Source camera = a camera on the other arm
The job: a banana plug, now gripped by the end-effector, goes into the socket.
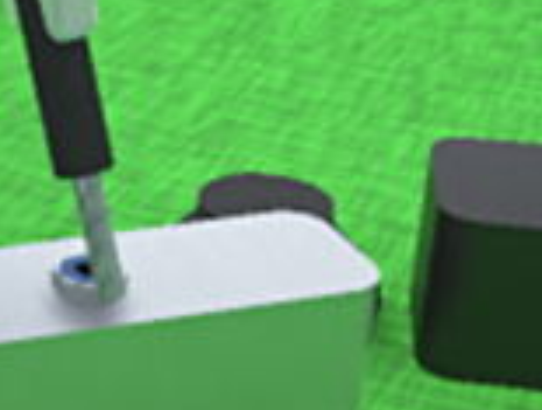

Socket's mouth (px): (90, 269)
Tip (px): (112, 297)
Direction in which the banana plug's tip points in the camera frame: [0.23, 0.94, 0.24]
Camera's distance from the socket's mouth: 23.5 cm
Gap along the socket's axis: 1 mm
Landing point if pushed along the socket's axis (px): (112, 301)
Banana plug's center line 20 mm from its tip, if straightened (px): (120, 160)
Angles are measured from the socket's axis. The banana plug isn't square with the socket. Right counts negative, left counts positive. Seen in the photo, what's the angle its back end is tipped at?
15°
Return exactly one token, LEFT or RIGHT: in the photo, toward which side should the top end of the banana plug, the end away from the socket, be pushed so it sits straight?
RIGHT
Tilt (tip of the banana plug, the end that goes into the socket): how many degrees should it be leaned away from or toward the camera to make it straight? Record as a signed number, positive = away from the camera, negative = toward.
10°
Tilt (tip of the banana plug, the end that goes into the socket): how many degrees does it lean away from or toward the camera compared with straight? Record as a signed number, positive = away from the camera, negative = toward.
-10°
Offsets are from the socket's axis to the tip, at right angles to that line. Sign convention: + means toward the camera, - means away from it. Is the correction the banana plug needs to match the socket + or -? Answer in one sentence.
The correction is -.
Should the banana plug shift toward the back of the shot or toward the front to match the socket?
Toward the back
